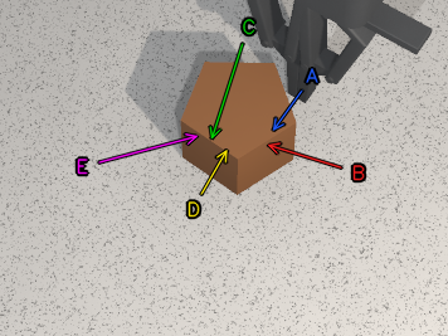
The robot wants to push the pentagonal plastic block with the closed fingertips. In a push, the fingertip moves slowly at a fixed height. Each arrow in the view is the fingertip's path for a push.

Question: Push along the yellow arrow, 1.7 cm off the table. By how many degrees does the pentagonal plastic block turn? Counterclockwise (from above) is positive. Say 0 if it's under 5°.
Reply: 0
